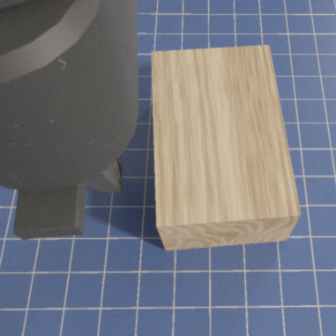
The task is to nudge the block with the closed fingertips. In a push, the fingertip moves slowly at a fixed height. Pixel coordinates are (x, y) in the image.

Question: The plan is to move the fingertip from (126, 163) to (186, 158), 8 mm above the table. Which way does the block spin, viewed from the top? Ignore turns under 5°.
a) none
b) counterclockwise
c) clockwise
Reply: a
